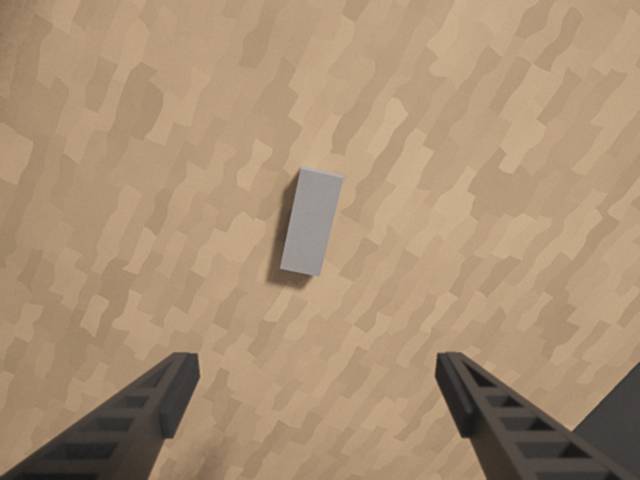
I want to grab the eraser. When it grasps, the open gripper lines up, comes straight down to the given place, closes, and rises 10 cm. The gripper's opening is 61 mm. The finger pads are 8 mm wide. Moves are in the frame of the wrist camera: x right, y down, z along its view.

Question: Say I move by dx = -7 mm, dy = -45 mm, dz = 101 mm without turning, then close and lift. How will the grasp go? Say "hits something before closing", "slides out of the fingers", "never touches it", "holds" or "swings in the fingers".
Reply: holds

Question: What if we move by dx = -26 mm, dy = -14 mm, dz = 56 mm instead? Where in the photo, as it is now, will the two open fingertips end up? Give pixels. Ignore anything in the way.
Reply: (177, 286) and (329, 286)

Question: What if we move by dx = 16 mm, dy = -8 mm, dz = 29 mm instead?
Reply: (275, 311) and (458, 311)

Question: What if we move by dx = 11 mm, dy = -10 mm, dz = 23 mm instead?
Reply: (255, 311) and (447, 311)
